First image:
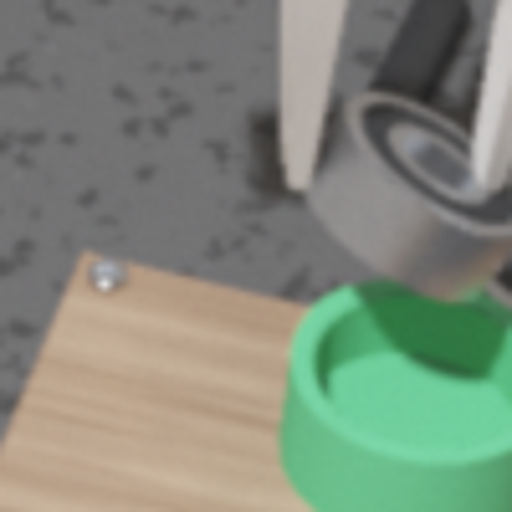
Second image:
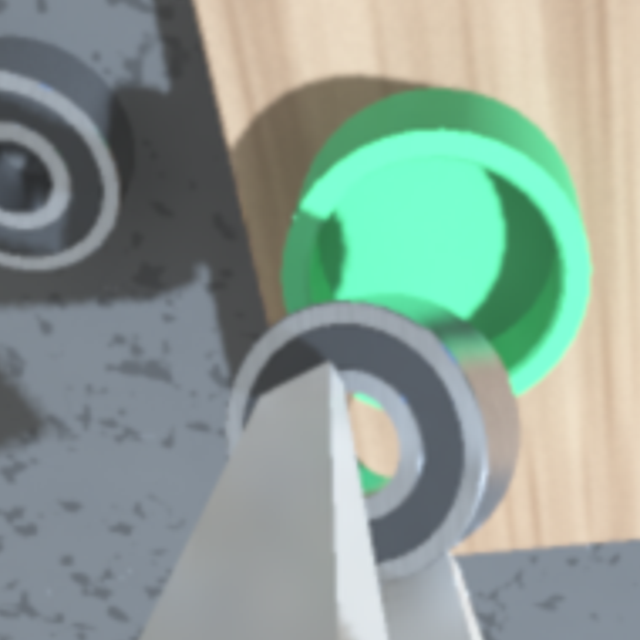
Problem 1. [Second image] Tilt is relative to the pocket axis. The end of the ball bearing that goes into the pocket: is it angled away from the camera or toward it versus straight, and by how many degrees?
Away from the camera, 20°

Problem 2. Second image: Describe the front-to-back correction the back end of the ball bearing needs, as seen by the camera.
Leaning away from the camera

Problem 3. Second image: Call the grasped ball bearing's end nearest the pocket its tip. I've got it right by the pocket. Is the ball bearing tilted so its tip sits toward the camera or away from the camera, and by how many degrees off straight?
Tip away from the camera, 20°

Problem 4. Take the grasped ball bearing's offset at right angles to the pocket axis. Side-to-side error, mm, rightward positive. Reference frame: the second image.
-4.1 mm

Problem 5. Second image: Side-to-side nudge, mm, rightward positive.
4.1 mm

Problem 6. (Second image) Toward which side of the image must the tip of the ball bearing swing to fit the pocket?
Left

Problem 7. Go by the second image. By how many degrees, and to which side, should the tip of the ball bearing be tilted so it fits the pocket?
21° to the left

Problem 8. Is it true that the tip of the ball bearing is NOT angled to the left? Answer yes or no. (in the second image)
yes

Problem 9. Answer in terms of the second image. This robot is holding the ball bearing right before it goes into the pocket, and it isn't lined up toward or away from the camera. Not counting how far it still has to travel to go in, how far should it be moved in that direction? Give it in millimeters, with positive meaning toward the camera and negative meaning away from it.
+9.8 mm

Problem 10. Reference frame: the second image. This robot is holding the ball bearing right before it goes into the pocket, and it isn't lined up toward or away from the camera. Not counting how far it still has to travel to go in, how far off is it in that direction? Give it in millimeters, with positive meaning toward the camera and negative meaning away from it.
-9.8 mm

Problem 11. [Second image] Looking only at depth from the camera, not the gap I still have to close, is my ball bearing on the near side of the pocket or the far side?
It's on the far side.
